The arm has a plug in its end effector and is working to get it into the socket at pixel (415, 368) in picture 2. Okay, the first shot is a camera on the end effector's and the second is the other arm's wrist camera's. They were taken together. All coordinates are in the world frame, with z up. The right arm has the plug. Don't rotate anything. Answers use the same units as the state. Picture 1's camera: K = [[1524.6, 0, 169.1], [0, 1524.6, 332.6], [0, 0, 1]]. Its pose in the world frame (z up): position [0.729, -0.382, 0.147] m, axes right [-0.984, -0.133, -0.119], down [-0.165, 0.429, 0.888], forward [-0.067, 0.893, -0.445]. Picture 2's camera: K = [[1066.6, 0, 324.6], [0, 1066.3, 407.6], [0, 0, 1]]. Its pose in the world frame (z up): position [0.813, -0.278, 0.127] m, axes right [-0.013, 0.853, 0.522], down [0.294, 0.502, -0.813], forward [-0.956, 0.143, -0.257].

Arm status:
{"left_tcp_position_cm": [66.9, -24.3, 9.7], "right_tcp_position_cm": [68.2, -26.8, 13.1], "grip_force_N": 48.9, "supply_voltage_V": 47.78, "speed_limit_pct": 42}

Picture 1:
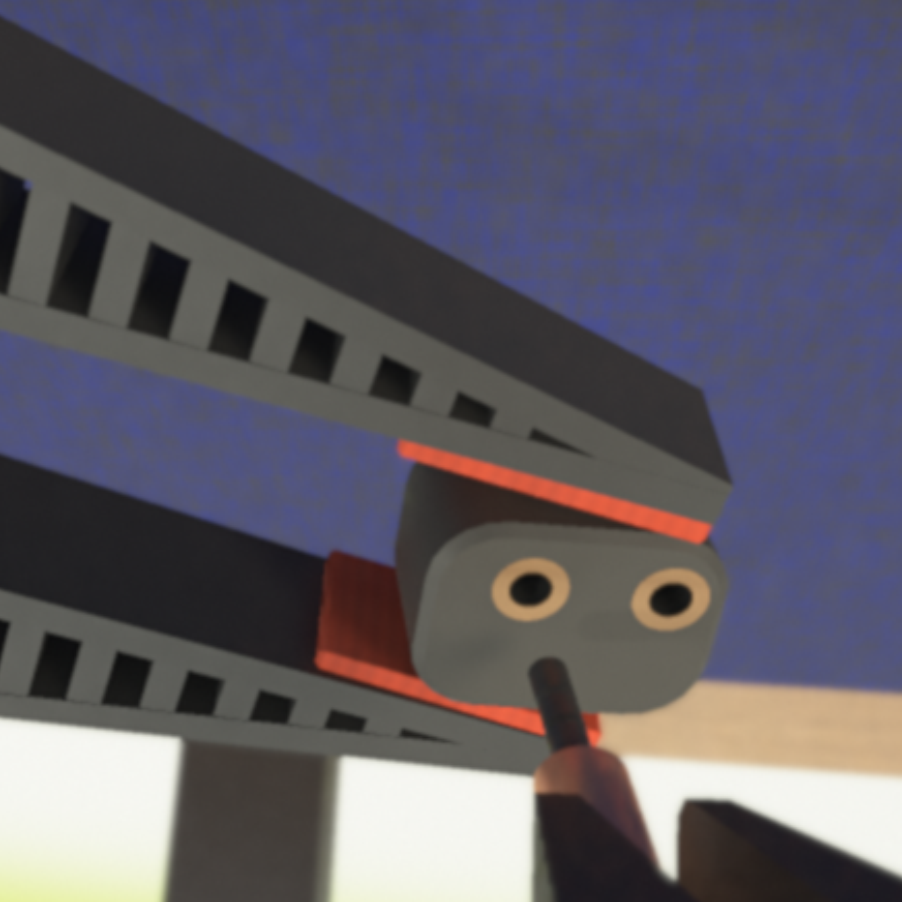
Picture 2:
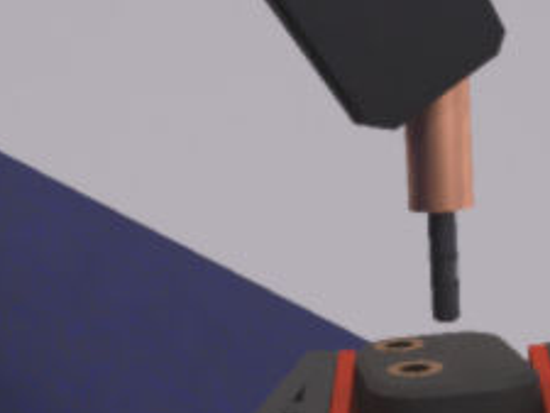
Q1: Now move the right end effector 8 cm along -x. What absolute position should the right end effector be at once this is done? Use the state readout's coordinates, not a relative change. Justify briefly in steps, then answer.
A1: Now at [68.2, -26.8, 13.1]
Move by [-8.0, 0.0, 0.0]
x: 68.2 - 8.0 = 60.2
y: -26.8 + 0.0 = -26.8
z: 13.1 + 0.0 = 13.1
Final answer: [60.2, -26.8, 13.1]
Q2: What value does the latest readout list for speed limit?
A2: 42%
